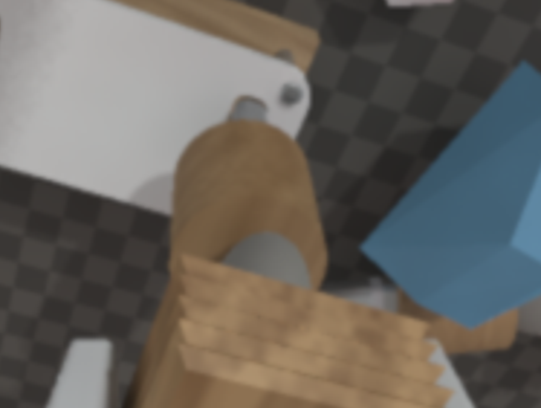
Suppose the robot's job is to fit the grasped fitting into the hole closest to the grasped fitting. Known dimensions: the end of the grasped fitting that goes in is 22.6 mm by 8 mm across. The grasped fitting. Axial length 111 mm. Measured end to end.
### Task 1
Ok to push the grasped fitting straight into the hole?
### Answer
Yes. It's lined up and straight, so guide it straight in.
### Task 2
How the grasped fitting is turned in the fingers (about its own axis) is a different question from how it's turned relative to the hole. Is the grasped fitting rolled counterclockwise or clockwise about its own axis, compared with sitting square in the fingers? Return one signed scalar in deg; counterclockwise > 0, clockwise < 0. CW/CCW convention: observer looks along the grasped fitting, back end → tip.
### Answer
-19
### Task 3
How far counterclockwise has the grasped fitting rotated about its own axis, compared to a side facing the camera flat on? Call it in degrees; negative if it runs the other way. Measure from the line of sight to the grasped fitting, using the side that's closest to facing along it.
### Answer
-25
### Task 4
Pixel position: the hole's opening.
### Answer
(237, 140)
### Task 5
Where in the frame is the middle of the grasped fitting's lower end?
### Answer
(237, 141)
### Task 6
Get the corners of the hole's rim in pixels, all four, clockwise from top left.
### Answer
(237, 91), (271, 103), (237, 185), (205, 175)
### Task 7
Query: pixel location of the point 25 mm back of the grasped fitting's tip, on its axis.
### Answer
(241, 191)
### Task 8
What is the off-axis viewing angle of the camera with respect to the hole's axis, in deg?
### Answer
26
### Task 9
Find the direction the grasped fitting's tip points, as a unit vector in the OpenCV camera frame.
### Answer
[0.00, -0.68, 0.73]
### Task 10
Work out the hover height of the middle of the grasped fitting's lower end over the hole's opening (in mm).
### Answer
0.2
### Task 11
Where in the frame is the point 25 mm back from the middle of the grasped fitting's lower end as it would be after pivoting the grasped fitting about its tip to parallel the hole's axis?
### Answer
(241, 191)
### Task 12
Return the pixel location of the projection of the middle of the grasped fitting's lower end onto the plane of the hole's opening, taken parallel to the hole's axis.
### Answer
(237, 140)
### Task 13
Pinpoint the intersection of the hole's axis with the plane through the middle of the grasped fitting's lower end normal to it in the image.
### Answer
(237, 140)
